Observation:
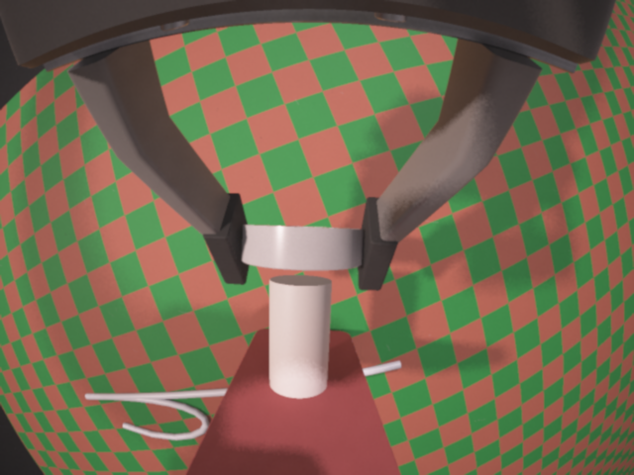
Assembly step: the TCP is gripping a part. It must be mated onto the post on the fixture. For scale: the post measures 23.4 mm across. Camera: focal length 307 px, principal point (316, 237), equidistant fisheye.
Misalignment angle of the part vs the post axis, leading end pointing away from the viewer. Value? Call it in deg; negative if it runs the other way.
0
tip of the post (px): (300, 279)
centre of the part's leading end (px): (301, 261)
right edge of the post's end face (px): (331, 280)
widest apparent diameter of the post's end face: 62 px
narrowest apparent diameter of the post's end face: 11 px
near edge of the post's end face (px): (300, 286)
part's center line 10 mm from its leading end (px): (302, 235)
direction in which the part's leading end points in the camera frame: [-0.04, 1.00, 0.04]
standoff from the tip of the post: 7 mm
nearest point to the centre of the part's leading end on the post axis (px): (301, 262)
